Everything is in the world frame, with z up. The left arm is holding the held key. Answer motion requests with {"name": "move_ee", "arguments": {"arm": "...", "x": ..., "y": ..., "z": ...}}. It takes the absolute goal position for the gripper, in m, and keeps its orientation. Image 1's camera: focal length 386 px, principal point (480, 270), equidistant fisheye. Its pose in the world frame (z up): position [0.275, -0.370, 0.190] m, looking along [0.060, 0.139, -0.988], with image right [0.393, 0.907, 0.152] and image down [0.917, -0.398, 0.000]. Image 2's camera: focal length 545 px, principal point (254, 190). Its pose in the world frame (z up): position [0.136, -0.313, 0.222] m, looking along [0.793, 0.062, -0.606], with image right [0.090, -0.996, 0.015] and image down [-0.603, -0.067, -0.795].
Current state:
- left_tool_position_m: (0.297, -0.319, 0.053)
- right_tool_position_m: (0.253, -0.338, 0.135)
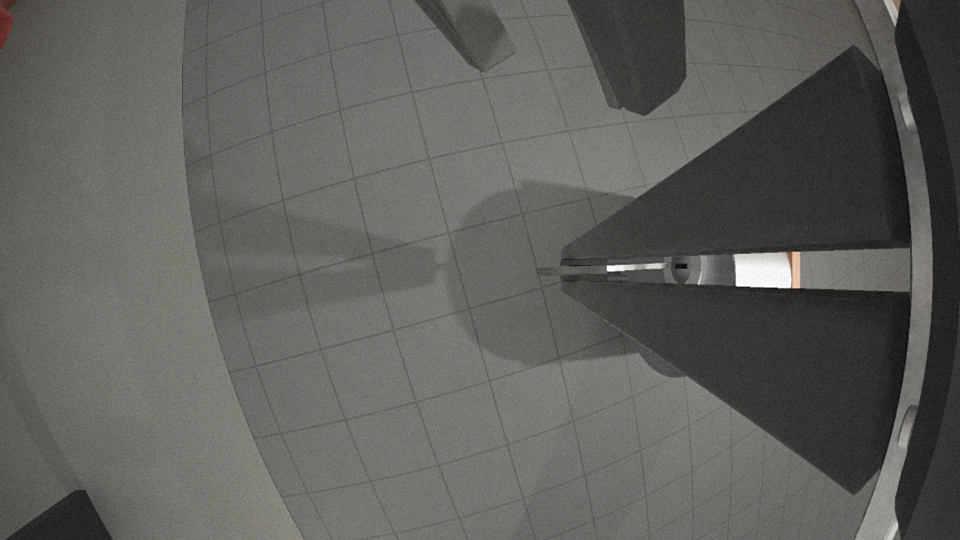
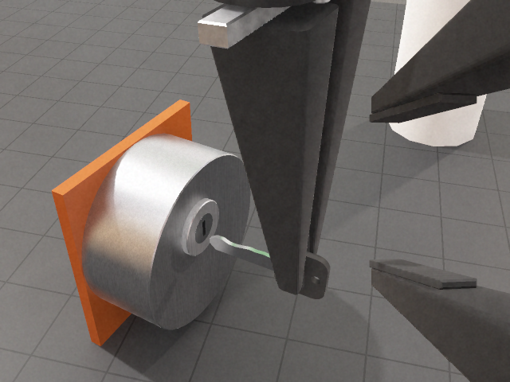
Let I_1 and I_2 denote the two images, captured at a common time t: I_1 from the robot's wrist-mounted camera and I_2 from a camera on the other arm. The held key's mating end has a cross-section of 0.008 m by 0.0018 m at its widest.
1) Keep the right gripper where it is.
{"name": "move_ee", "arguments": {"arm": "right", "x": 0.253, "y": -0.338, "z": 0.135}}
